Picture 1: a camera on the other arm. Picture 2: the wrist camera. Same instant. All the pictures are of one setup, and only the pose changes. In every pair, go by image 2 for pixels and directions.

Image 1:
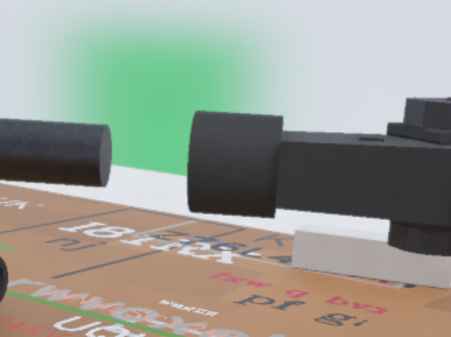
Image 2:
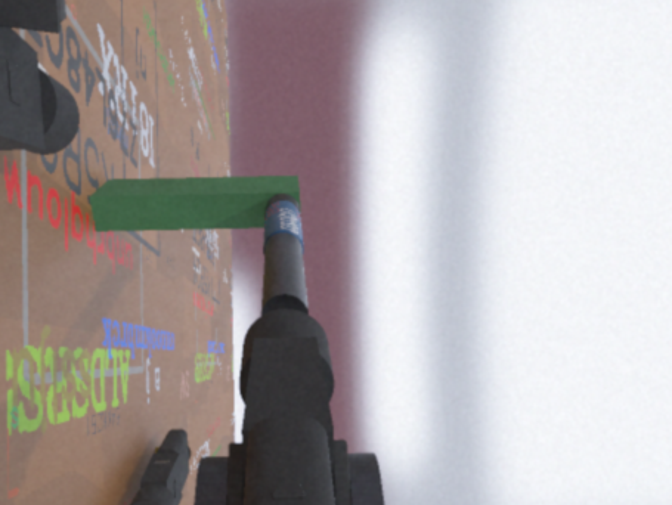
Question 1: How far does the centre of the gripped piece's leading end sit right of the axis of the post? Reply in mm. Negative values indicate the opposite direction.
0.0
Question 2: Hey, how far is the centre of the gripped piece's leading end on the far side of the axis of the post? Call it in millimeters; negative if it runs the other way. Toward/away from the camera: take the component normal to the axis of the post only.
0.0

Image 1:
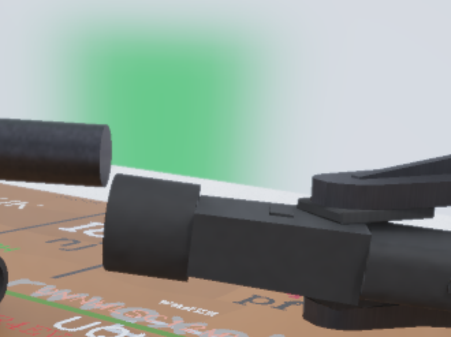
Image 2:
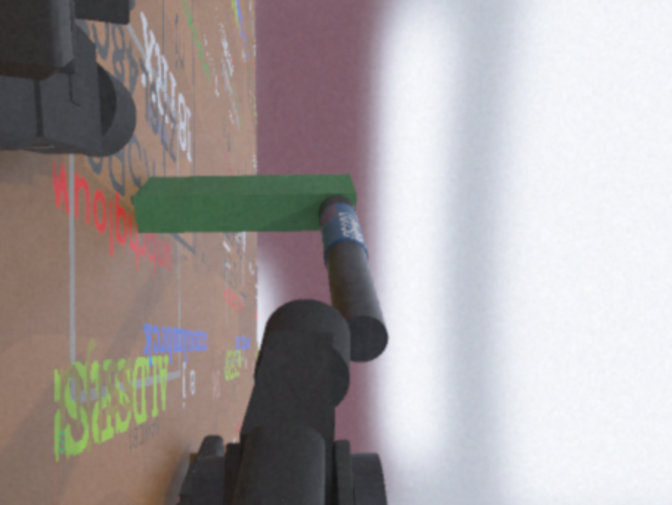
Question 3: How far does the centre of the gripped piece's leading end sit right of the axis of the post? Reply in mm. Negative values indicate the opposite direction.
-12.2
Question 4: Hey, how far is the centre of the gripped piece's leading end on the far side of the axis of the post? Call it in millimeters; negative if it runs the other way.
-3.0

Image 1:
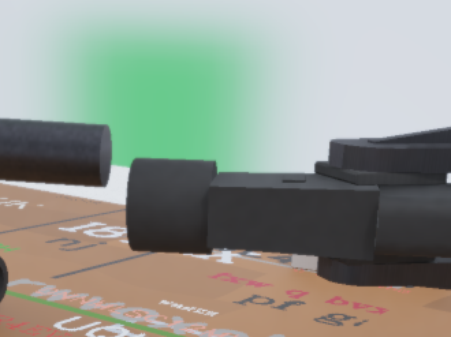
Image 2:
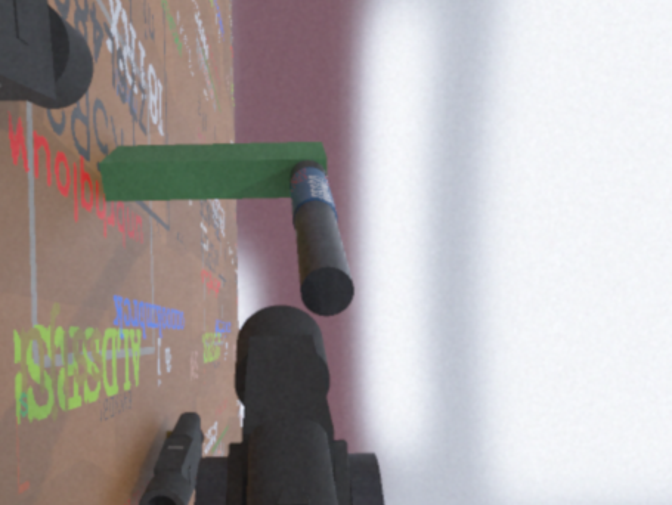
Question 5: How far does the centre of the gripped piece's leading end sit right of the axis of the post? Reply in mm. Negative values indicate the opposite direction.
-11.5
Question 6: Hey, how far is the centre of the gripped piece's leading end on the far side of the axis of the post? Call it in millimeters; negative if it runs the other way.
+9.7

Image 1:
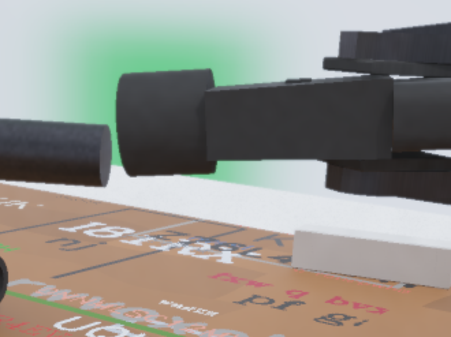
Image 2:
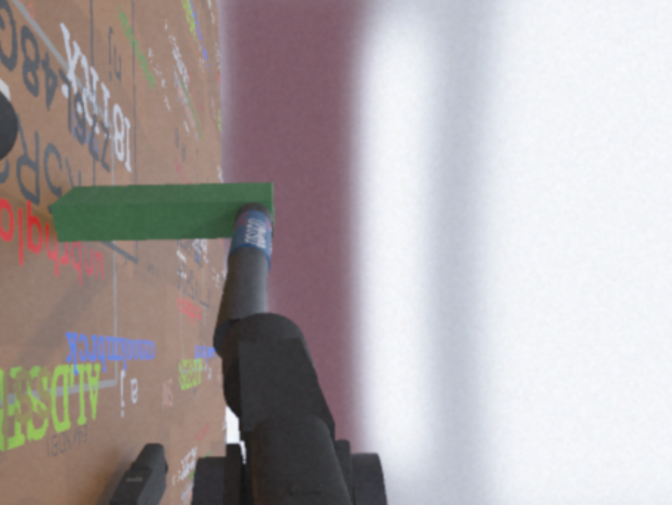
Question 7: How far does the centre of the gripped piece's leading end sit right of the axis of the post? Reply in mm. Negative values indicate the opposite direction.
+5.9

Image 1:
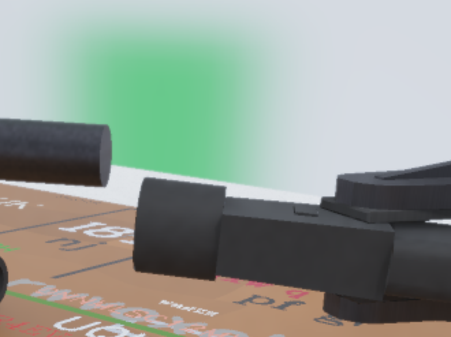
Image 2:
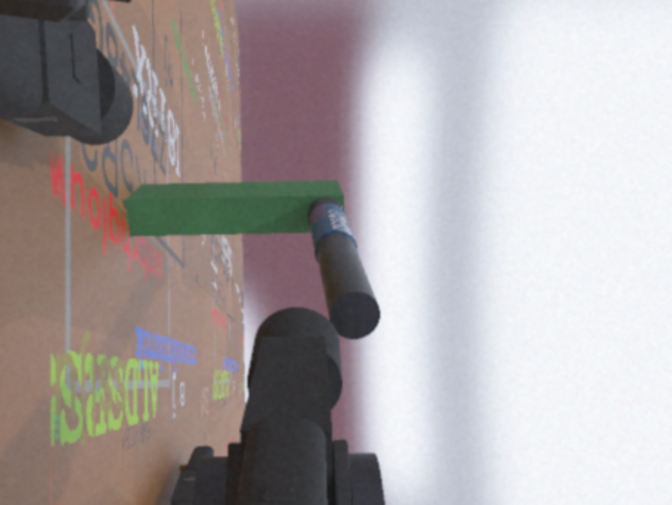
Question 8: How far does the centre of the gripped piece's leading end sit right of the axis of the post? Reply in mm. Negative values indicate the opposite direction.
-14.2
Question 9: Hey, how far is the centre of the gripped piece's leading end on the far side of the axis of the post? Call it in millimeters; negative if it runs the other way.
+2.0
